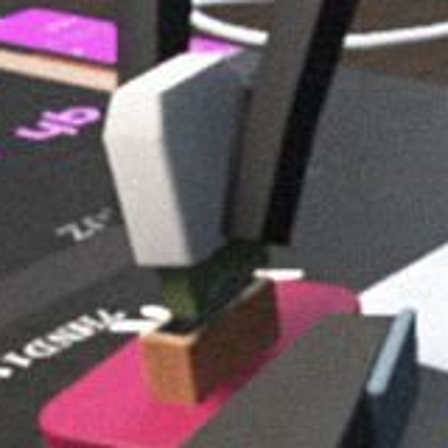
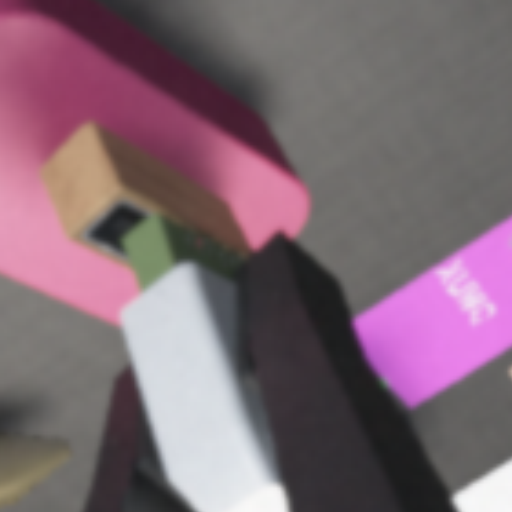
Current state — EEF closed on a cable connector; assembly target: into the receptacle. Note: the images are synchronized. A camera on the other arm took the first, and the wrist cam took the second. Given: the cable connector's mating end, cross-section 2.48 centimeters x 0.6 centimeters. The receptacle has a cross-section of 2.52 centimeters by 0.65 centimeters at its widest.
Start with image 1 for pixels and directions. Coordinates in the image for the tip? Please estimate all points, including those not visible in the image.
(221,288)
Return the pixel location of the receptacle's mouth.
(208,304)
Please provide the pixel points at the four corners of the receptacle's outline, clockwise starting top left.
(151,332), (230,273), (262,278), (184,337)
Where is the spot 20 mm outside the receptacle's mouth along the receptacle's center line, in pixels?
(193,197)
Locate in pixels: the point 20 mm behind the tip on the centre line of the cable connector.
(195,178)
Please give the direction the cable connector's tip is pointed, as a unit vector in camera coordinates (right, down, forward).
[0.13, 0.89, 0.44]
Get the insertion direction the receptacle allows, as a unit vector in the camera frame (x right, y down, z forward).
[0.03, 0.88, 0.47]
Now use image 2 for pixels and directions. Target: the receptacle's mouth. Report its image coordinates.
(169,253)
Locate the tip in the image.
(204,258)
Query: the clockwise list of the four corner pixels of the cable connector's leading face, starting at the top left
(120,239), (156,209), (280,275), (246,300)
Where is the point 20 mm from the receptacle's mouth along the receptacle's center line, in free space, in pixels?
(225,371)
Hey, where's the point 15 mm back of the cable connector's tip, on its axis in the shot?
(238,354)
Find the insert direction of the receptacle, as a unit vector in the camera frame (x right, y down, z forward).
[-0.35, -0.71, 0.60]
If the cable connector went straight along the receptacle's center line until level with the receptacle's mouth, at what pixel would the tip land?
(193,236)
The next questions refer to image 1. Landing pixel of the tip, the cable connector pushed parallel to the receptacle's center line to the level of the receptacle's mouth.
(224,308)
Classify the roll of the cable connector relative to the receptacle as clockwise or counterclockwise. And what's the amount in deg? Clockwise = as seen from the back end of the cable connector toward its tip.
1° counterclockwise
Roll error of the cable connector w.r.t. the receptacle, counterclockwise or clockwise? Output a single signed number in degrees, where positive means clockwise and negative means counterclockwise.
-1
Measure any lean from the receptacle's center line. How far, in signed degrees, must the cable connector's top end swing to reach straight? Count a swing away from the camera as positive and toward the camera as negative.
-3°
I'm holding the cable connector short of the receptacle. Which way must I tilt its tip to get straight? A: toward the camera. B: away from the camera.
B
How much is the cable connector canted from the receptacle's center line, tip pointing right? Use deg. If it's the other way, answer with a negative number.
5
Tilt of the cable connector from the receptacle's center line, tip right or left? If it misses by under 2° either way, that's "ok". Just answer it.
right
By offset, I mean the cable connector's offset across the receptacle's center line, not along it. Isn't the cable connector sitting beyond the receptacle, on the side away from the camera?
No
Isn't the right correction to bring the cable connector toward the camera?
No
